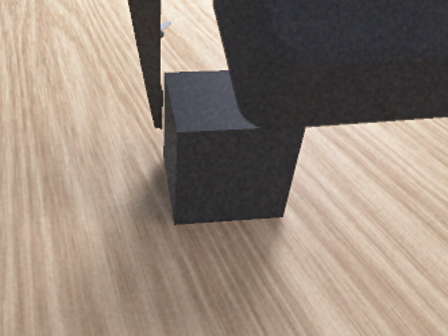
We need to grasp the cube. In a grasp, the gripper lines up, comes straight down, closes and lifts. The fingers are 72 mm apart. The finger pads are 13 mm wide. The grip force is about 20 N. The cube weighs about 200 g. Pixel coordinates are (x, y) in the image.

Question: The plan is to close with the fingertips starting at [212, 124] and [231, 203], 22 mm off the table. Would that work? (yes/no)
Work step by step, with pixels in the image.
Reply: Way in: clear.
The fingers overlap it by 39 mm from their tips.
Width at the pads: 61 mm
Once gripped, the pads press on it head-on.
Weight: about 200 g
Center of mass: [222, 143], 1 mm horizontally from the middle of where it's gripped
The pads can hold that.
Answer: yes
